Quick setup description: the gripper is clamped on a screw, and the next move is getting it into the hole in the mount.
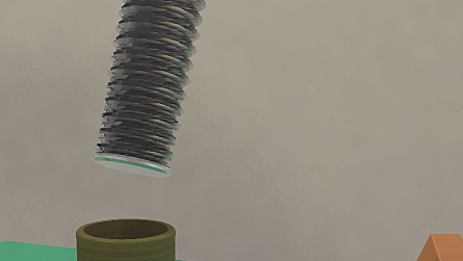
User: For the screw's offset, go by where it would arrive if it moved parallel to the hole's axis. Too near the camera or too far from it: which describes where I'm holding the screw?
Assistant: Too near the camera.
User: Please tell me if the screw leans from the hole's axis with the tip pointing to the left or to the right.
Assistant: left
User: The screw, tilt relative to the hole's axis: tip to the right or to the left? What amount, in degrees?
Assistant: left, 12 degrees
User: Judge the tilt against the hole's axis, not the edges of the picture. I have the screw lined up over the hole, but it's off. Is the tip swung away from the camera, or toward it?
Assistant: Toward the camera.
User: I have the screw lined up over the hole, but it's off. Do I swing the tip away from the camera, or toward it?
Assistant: Away from the camera.
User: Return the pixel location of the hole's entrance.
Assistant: (125, 229)
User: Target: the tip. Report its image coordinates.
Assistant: (130, 169)
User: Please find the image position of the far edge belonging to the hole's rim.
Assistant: (125, 219)
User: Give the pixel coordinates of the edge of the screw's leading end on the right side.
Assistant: (167, 176)
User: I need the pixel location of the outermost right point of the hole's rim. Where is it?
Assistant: (168, 228)
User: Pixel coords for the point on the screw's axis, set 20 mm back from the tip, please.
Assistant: (147, 85)
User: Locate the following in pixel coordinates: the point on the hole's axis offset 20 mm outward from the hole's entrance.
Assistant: (124, 147)
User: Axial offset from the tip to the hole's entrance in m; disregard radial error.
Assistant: 0.0152 m
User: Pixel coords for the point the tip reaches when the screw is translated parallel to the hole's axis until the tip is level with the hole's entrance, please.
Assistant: (131, 231)
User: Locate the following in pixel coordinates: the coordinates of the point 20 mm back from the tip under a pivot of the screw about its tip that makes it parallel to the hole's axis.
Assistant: (129, 81)
